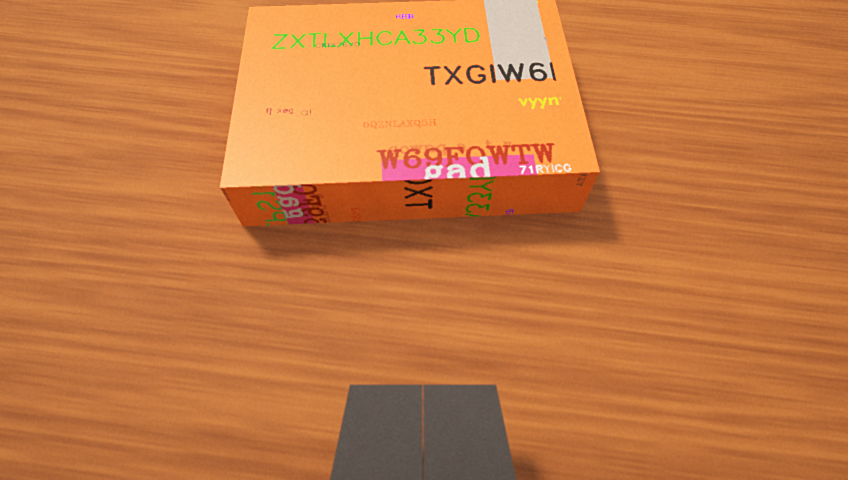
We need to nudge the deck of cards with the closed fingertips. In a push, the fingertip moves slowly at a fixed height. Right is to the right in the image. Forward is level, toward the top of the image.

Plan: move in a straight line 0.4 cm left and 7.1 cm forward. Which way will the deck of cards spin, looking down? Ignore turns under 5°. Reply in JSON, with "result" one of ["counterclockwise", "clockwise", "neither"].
{"result": "neither"}
